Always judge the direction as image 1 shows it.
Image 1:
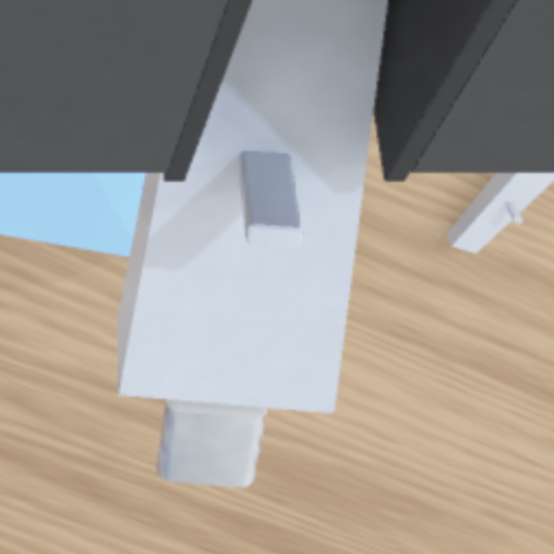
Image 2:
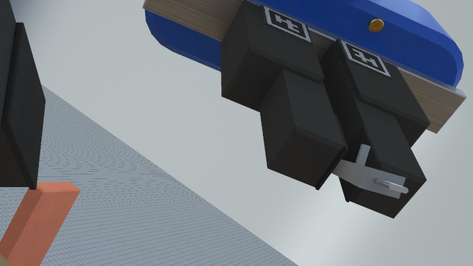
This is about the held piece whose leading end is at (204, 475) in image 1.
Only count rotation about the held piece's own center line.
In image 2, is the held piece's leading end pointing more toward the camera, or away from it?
toward

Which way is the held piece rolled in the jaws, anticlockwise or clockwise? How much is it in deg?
clockwise, 6 deg
